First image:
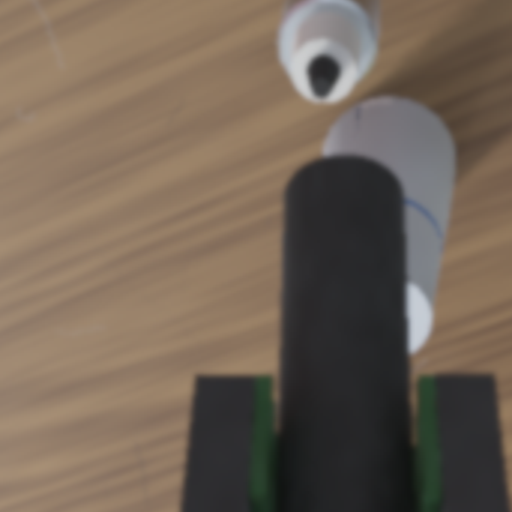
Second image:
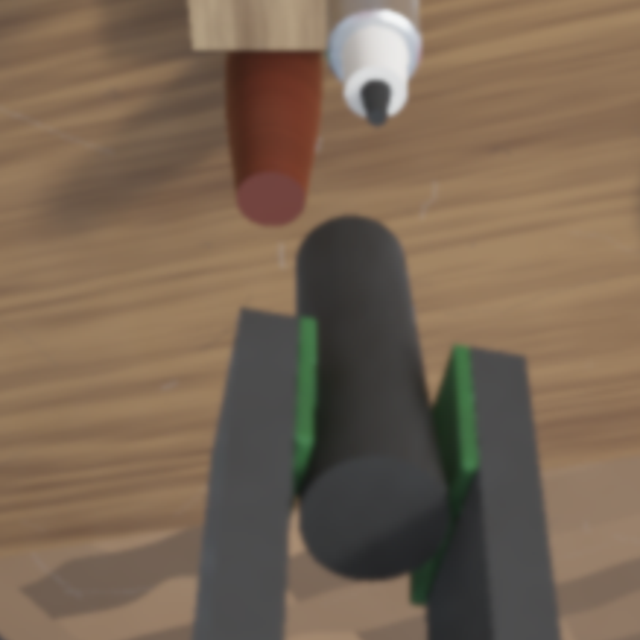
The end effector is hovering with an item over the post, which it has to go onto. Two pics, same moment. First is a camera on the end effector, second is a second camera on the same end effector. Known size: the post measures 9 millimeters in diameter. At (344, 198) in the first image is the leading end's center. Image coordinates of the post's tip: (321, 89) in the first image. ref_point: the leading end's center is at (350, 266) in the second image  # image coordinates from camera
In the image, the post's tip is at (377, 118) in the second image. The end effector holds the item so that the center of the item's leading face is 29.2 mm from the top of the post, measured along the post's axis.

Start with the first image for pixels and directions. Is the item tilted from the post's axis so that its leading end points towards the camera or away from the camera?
towards
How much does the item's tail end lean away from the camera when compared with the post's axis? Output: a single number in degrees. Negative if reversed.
+18
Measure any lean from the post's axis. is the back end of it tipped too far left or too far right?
right
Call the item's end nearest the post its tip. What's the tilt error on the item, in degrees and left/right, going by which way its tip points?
5° left
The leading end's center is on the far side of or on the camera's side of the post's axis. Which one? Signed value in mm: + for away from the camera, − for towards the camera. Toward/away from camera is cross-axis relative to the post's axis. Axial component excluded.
-1
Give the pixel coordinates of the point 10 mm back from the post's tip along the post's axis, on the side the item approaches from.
(316, 123)
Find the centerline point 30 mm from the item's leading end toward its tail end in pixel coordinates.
(345, 421)
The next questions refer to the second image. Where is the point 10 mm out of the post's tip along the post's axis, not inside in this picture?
(379, 167)
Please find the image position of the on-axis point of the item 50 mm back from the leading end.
(371, 499)
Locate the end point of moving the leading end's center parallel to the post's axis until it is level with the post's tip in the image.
(346, 113)
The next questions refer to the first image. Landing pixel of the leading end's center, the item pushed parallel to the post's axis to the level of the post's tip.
(354, 89)
